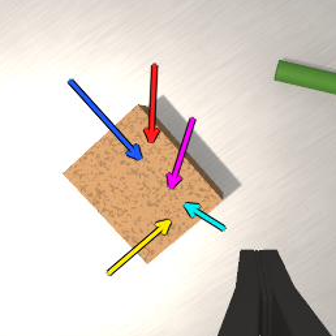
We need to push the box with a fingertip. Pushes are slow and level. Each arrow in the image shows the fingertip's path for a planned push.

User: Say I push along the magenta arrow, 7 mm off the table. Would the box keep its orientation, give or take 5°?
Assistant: No.
